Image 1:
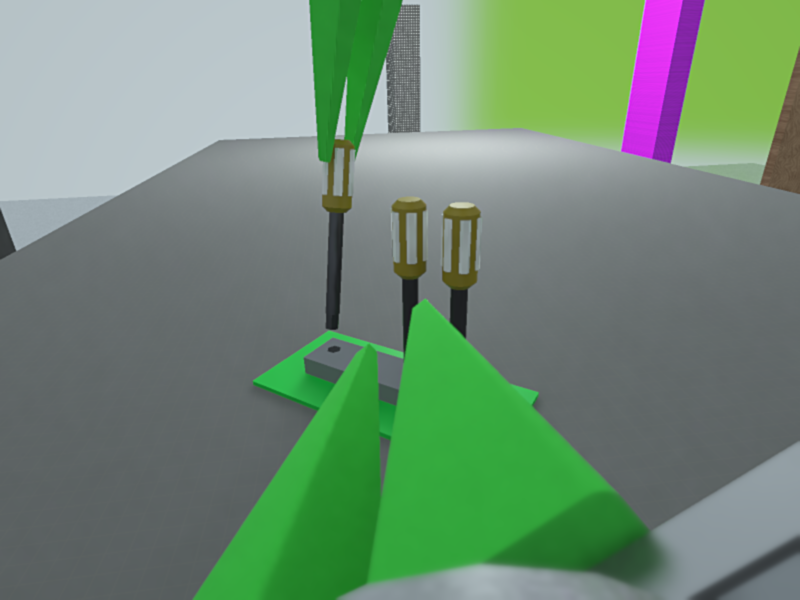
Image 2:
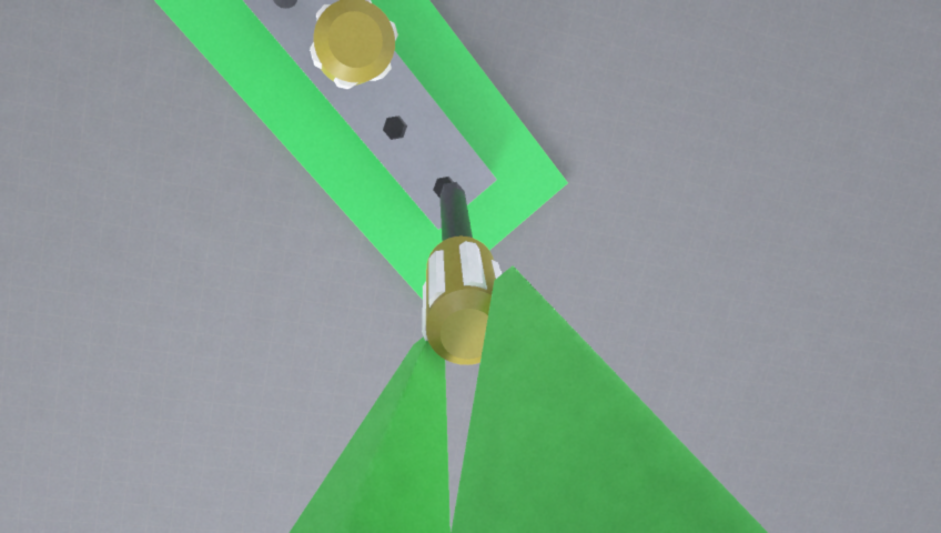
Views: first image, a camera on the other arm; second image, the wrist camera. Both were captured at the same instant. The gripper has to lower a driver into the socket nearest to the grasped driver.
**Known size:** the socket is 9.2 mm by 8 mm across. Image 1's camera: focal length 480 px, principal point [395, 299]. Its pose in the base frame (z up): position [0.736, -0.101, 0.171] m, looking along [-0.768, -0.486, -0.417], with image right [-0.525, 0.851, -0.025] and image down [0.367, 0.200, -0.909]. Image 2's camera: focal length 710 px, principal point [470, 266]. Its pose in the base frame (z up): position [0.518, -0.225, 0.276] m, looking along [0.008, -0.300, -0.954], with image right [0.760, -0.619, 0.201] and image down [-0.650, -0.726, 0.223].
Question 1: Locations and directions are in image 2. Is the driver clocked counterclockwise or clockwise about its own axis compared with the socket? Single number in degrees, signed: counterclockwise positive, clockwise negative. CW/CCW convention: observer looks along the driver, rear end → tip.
+2
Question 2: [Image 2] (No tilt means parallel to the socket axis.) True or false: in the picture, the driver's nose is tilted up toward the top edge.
True
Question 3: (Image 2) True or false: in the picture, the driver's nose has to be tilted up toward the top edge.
False
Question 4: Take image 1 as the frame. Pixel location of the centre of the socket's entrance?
[334, 349]
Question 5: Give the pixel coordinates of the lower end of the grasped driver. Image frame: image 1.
[332, 328]
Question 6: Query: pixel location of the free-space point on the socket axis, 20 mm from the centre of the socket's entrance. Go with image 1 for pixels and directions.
[331, 321]
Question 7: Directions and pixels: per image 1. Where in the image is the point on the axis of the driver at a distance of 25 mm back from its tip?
[333, 289]
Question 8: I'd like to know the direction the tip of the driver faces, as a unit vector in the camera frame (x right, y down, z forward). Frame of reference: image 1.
[-0.07, 0.96, 0.25]
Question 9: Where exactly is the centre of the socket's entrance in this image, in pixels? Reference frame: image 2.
[444, 187]
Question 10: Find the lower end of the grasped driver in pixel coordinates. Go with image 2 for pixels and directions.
[452, 192]
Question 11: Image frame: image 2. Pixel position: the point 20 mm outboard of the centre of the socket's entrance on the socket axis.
[454, 194]
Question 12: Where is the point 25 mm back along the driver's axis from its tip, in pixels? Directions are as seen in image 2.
[454, 212]
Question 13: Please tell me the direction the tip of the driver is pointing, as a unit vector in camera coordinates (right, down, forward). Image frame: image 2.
[-0.05, -0.35, 0.93]
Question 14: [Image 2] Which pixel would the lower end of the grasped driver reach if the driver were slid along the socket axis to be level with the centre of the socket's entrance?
[445, 187]
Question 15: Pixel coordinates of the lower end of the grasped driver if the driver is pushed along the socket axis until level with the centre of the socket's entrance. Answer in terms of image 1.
[334, 349]
